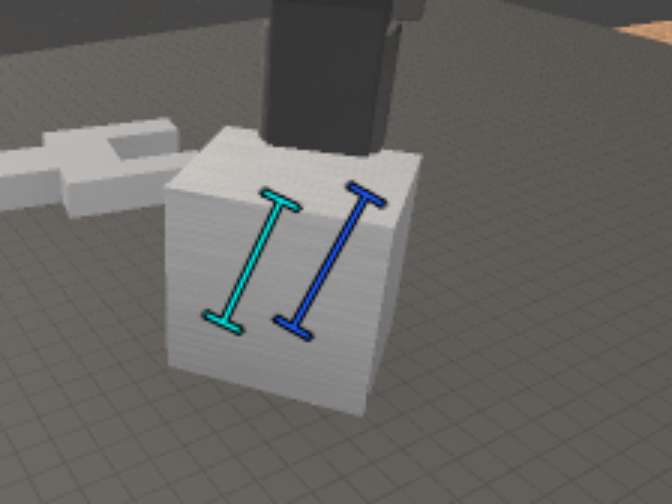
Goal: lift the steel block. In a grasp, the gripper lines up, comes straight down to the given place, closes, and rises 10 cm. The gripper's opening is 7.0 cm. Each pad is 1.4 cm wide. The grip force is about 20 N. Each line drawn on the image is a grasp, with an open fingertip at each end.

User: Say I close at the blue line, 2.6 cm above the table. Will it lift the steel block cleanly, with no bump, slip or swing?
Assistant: Yes
